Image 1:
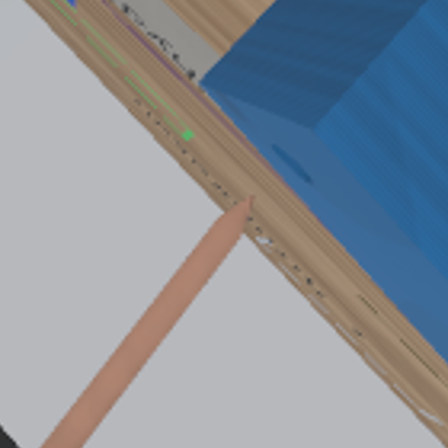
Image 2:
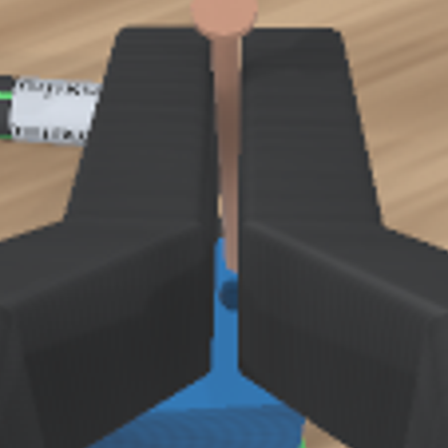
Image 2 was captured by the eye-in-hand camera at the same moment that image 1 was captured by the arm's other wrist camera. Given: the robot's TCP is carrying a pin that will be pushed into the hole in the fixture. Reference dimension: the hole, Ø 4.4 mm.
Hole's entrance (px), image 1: (291, 163)
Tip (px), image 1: (253, 196)
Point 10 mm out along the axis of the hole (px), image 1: (216, 248)
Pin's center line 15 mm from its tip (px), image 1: (146, 336)
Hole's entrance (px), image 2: (235, 295)
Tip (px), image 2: (235, 271)
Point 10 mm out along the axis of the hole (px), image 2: (236, 261)
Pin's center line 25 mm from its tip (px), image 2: (231, 192)
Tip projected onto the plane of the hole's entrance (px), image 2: (234, 285)
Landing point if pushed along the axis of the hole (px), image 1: (285, 160)
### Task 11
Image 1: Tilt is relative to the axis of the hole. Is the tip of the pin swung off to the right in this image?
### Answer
No.
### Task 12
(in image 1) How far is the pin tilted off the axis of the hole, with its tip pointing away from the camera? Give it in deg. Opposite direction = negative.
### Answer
+3.6
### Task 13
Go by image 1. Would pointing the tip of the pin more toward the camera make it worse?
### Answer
No
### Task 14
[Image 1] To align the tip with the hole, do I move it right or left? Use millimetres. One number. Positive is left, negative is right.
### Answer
-0.5
